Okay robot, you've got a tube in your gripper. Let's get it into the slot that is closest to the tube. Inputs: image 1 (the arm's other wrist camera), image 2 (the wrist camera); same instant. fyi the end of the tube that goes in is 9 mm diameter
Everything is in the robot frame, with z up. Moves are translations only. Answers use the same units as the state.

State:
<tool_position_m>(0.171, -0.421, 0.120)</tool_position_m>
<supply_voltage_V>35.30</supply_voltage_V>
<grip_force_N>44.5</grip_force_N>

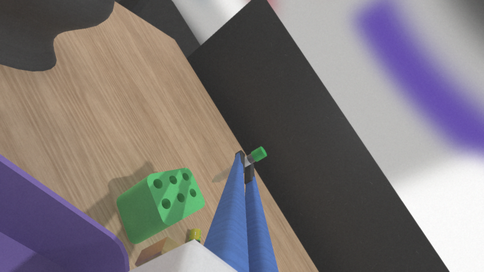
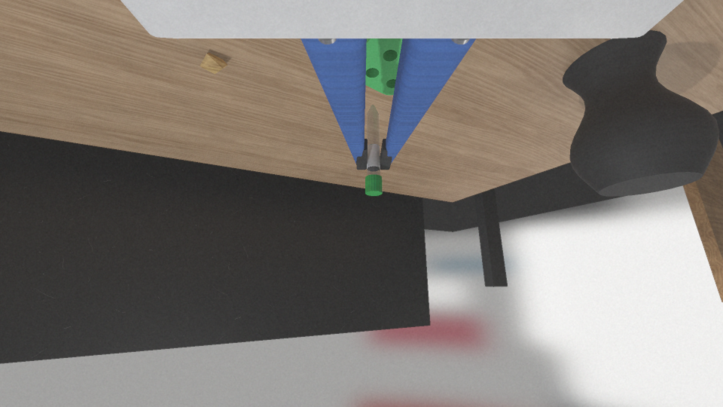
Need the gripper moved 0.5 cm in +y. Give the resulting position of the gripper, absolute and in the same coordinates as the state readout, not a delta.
(0.171, -0.416, 0.120)
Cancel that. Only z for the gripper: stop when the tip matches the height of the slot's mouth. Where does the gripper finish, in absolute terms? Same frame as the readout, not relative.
(0.171, -0.421, 0.090)
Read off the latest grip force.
44.5 N
